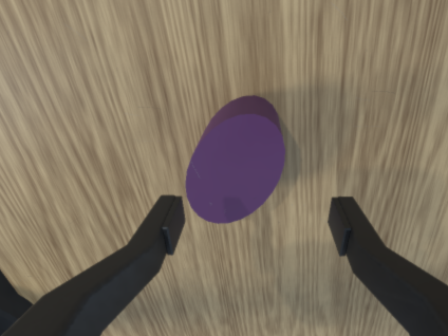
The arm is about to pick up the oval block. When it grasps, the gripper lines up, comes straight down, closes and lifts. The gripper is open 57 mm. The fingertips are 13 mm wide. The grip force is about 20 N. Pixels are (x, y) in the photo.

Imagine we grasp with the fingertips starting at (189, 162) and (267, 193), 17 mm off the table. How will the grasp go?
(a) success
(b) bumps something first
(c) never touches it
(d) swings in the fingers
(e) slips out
a
